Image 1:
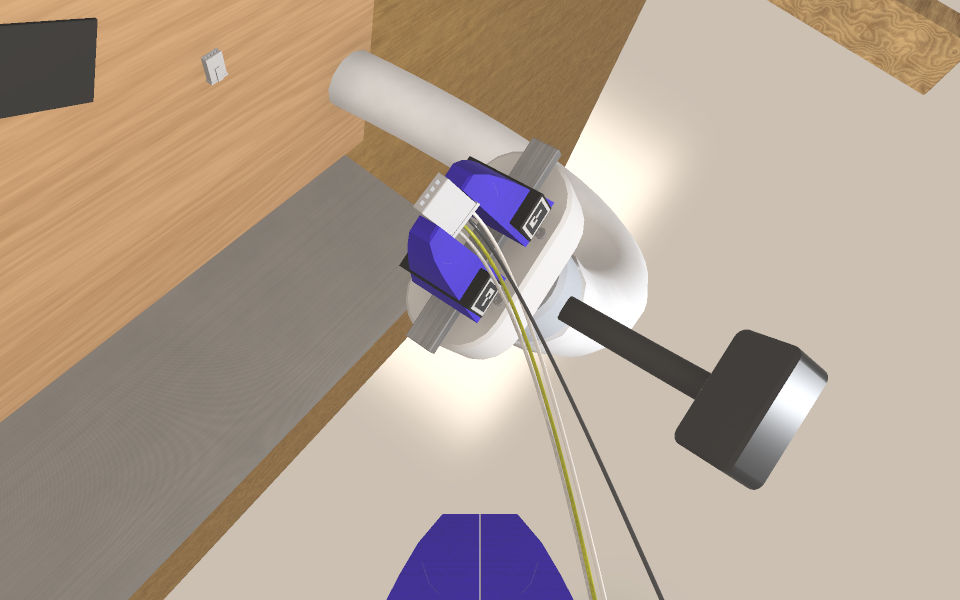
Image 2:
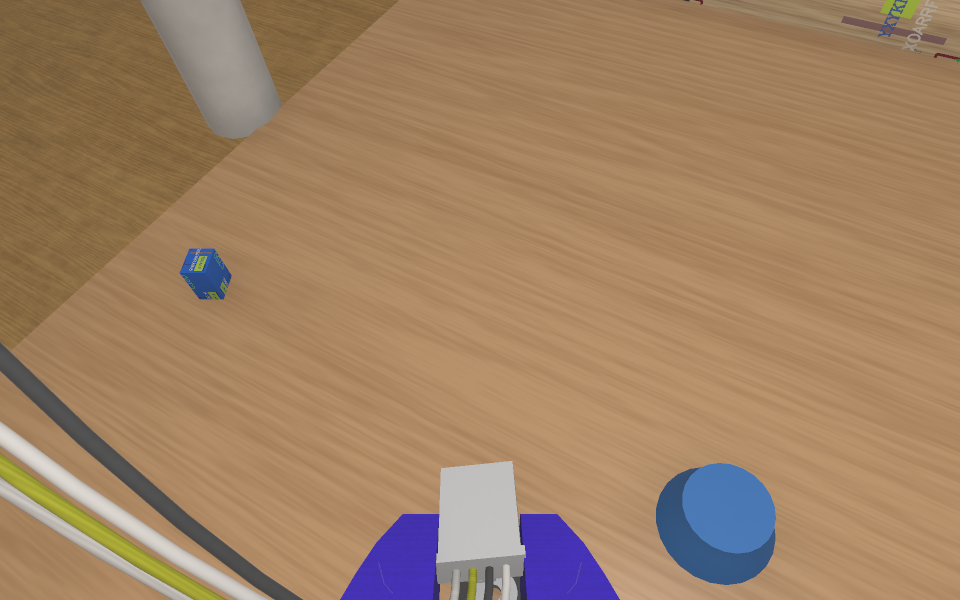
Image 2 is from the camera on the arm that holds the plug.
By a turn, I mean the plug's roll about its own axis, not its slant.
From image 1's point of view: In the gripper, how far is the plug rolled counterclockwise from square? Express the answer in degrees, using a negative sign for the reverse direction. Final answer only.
-7
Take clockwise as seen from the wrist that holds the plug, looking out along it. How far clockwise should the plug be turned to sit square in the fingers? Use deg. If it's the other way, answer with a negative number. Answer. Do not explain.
7
